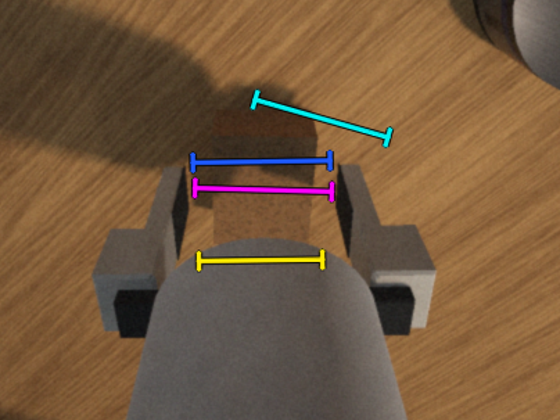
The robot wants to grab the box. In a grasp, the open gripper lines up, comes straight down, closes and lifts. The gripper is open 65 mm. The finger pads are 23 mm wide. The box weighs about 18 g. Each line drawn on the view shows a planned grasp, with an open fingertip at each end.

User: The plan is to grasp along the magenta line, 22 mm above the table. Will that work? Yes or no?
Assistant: Yes
